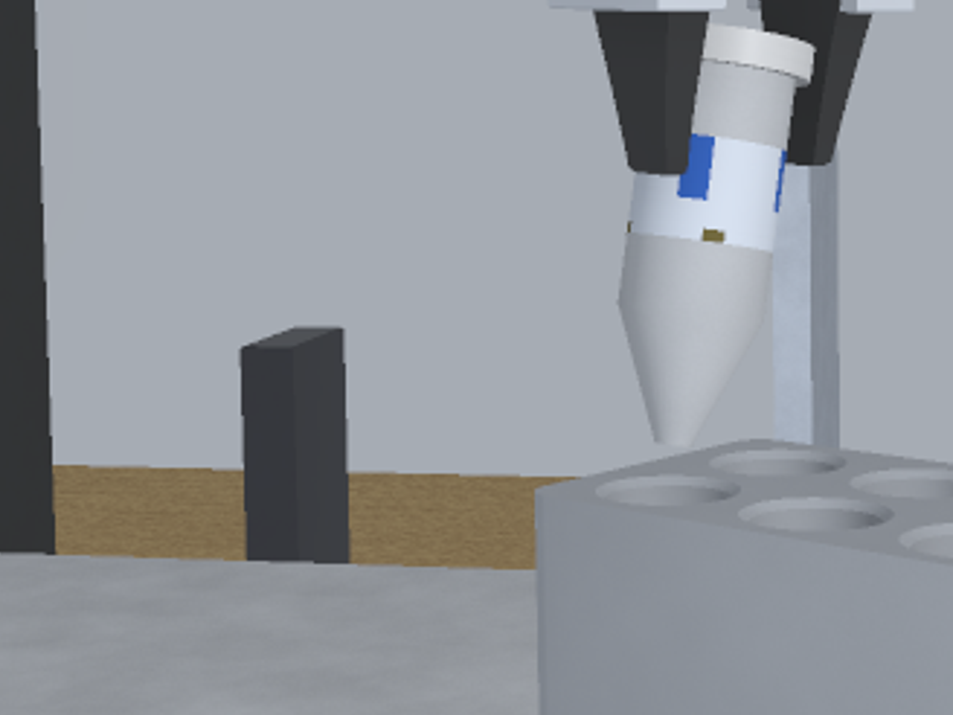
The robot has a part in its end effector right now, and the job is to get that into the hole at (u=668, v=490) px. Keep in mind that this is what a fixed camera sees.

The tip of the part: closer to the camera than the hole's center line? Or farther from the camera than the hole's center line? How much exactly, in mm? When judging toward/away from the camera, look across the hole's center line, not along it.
Hard to tell from this view: somewhere between 76 mm closer and 62 mm closer. I'd look again from closer, or from another side.

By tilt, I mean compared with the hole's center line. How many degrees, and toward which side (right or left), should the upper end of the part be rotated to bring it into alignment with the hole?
8° to the left

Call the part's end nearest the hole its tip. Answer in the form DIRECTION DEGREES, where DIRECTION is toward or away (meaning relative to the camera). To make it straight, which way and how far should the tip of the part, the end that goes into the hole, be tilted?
away 7

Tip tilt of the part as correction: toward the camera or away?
As correction, the tip should be tilted 7° away from the camera.

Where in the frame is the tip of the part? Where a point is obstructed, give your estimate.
(673,444)

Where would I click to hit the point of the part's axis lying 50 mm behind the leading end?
(707,188)

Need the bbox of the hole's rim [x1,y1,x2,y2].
[603, 477, 733, 503]

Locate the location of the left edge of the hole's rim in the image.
(603,490)

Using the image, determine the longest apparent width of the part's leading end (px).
37 px

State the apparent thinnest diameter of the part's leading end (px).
2 px

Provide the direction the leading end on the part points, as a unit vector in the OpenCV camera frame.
[-0.13, 0.99, -0.04]

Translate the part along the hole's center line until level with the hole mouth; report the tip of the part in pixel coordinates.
(674,557)

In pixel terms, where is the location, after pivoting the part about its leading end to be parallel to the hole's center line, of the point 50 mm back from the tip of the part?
(669,186)
